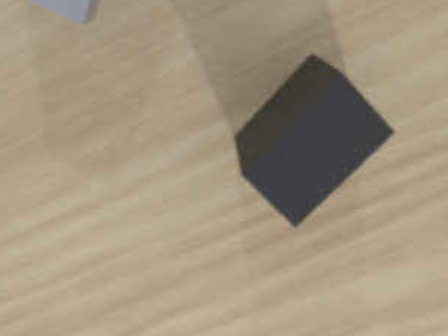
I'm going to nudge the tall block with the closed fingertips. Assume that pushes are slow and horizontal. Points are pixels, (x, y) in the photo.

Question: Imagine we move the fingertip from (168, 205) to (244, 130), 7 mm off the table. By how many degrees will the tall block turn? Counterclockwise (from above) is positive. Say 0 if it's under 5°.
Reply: -12
